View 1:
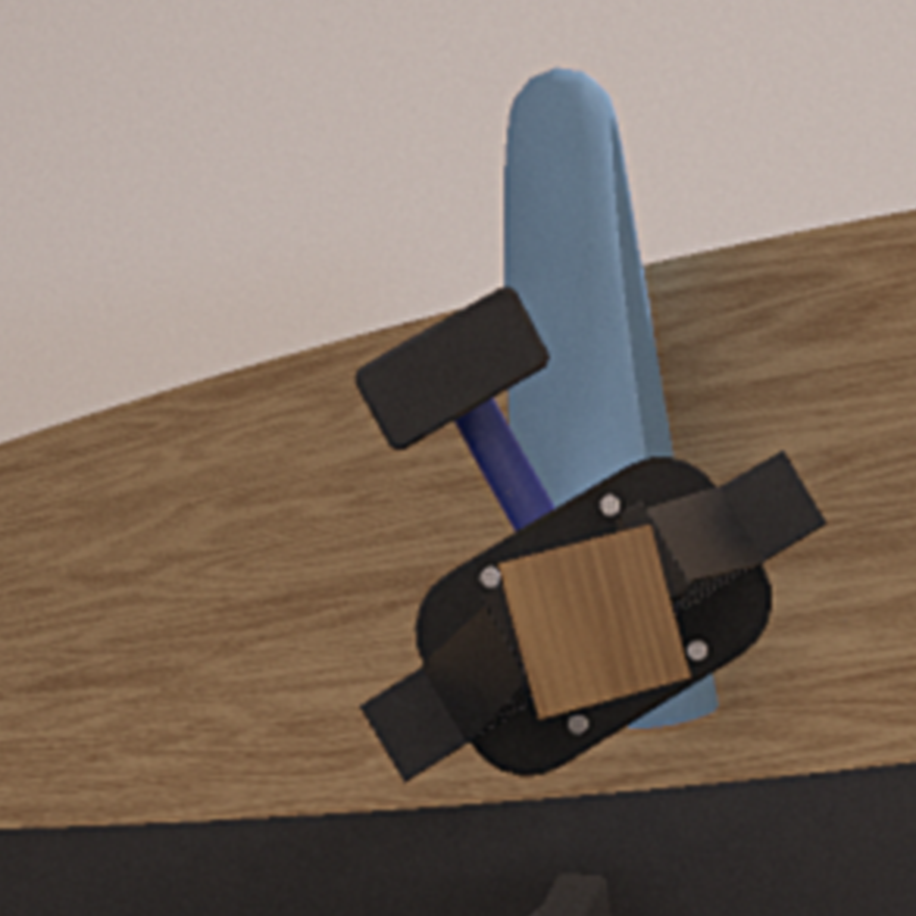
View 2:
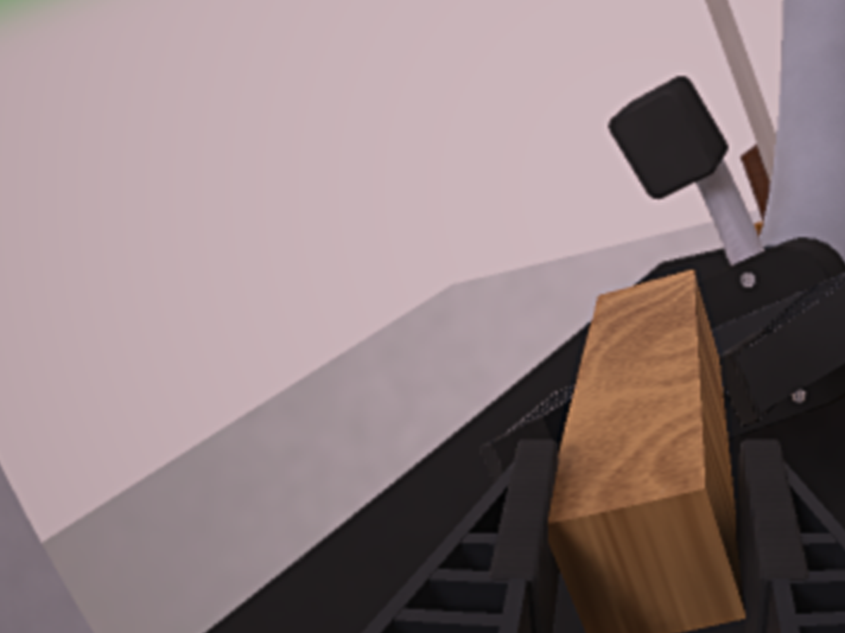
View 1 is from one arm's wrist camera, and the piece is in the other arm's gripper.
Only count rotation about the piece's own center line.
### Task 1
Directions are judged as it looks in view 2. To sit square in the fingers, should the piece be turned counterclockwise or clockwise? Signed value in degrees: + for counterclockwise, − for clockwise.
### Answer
-16
